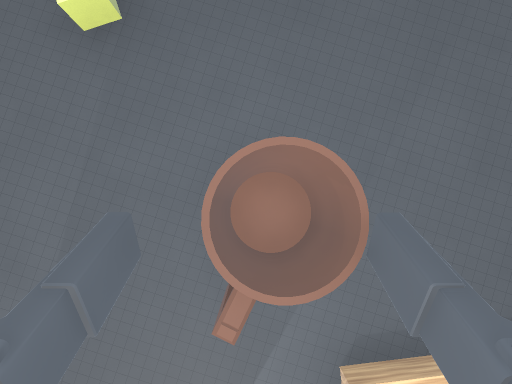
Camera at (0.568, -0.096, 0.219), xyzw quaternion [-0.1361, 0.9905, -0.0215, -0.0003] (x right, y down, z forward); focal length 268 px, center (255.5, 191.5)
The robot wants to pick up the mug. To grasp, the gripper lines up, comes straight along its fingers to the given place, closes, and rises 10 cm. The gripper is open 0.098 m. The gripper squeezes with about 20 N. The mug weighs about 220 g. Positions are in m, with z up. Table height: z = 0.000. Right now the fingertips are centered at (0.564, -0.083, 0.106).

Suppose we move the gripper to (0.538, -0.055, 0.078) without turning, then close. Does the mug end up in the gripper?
Yes

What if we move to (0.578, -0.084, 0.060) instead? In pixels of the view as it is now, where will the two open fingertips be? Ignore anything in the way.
(149, 218) and (314, 218)

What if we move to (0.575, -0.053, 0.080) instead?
(120, 281) and (312, 281)

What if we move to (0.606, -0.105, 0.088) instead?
(84, 166) and (283, 166)

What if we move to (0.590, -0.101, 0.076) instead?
(126, 183) and (308, 183)

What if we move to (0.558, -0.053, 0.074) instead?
(157, 286) and (341, 286)

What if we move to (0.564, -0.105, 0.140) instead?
(108, 179) and (437, 179)

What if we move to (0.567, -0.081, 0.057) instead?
(166, 227) and (329, 228)
